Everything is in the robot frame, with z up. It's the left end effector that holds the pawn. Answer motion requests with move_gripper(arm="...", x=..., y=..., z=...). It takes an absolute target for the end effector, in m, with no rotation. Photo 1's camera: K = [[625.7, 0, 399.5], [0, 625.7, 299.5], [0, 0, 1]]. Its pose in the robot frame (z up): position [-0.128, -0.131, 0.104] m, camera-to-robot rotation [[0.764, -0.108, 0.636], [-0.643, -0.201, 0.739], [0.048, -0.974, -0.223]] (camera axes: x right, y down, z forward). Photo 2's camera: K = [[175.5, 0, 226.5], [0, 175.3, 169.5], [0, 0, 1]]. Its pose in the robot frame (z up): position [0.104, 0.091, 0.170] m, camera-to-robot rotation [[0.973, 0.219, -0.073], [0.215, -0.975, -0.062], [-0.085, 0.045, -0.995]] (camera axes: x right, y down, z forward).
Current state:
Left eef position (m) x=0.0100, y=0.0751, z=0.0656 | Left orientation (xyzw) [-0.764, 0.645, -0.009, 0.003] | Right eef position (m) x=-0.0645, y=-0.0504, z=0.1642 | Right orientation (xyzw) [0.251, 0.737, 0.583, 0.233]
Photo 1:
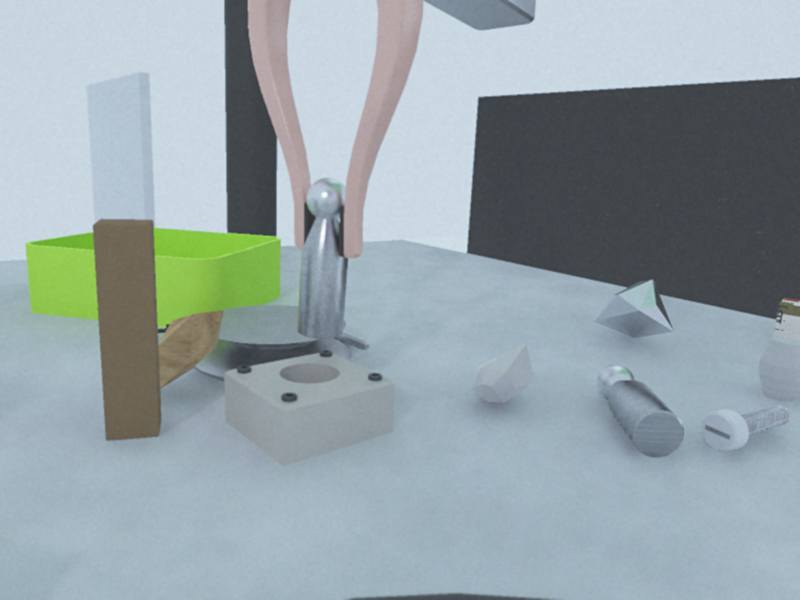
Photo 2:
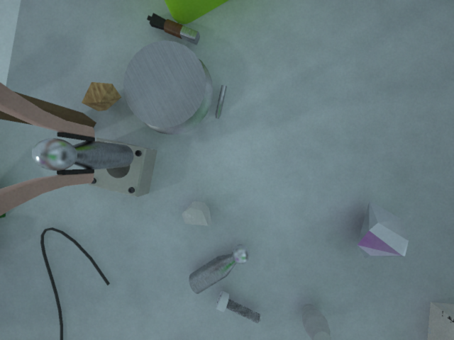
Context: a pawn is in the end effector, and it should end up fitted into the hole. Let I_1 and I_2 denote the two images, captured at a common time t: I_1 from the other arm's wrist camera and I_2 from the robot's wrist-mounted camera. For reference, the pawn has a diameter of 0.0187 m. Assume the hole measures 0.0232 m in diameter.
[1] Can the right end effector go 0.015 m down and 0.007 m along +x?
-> move_gripper(arm="right", x=-0.0575, y=-0.0504, z=0.1492)

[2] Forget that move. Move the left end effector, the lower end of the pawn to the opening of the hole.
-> move_gripper(arm="left", x=-0.0014, y=0.0643, z=0.0537)
